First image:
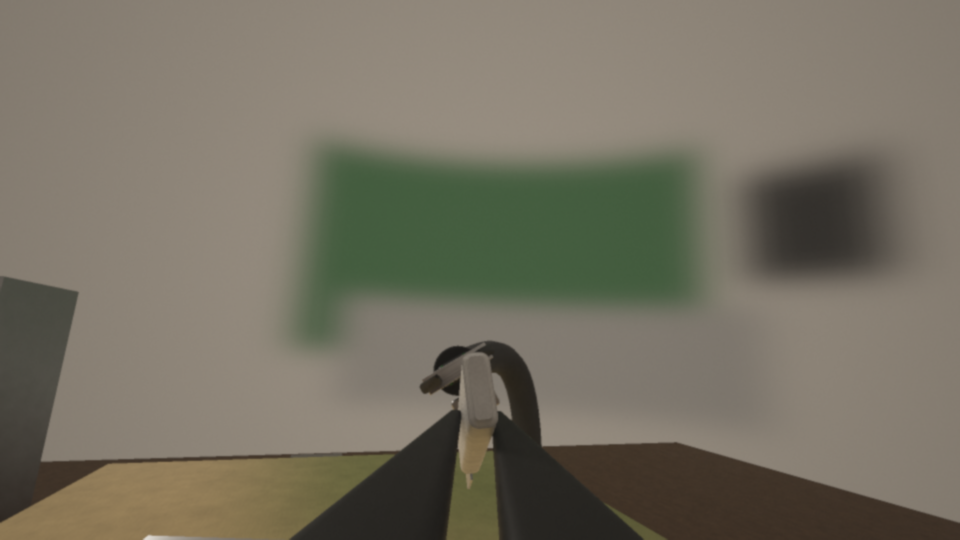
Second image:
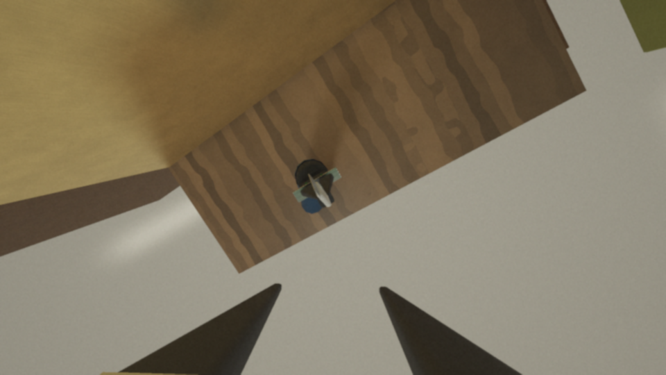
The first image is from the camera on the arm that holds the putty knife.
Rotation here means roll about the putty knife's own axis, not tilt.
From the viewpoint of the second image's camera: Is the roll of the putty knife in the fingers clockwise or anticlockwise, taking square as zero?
clockwise
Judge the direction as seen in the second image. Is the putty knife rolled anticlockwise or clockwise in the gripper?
clockwise
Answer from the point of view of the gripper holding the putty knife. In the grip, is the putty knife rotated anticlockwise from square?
yes
